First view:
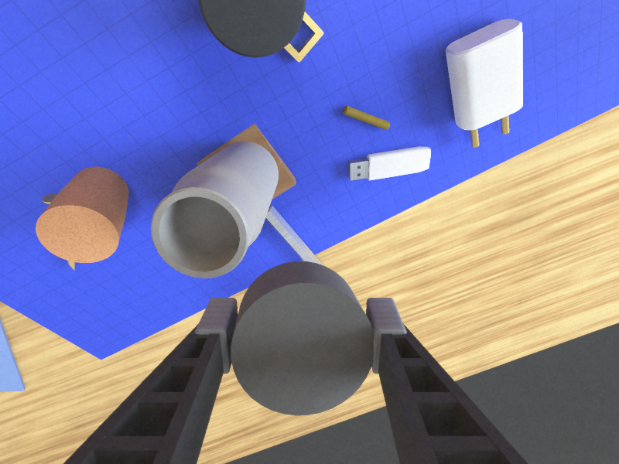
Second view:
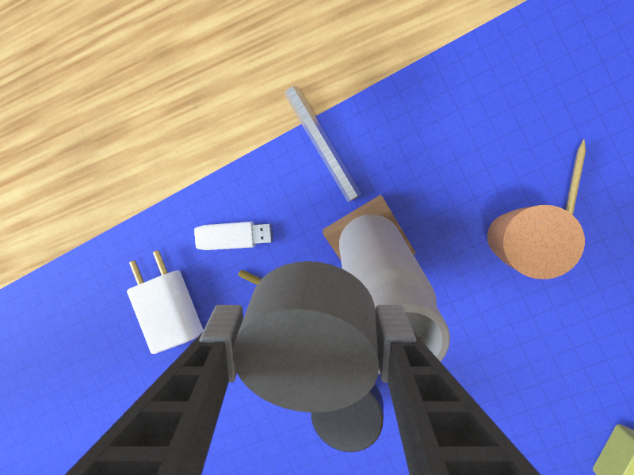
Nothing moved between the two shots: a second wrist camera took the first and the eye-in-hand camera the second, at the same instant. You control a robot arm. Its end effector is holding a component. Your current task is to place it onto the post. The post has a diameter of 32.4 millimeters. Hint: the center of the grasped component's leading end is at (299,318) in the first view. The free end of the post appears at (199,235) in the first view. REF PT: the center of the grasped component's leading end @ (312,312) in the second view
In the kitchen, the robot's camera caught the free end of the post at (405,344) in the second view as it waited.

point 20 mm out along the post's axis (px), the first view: (179,261)
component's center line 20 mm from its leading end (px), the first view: (304,351)
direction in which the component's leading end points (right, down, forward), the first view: [-0.09, -0.20, 0.98]
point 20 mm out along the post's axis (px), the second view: (419,383)
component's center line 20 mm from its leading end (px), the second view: (304,364)
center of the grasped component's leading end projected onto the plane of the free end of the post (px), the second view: (313,289)
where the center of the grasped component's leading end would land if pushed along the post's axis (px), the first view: (300,294)
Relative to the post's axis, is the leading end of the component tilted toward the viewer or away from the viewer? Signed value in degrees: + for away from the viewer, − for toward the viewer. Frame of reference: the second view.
-8
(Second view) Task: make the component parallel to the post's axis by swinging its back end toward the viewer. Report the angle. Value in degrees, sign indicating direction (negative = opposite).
8
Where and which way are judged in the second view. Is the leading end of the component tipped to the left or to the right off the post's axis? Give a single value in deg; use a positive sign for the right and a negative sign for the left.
7
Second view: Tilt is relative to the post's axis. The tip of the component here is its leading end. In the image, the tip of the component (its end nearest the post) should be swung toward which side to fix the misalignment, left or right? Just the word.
left
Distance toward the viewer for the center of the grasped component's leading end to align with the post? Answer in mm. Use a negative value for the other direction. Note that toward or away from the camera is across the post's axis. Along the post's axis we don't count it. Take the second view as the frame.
-28.5
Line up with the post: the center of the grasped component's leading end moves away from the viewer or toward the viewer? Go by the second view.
away
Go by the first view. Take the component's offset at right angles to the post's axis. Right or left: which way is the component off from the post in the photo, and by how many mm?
Right, 38.6 mm
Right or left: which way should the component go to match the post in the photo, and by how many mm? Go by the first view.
Left, 38.6 mm
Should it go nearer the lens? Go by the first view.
Yes
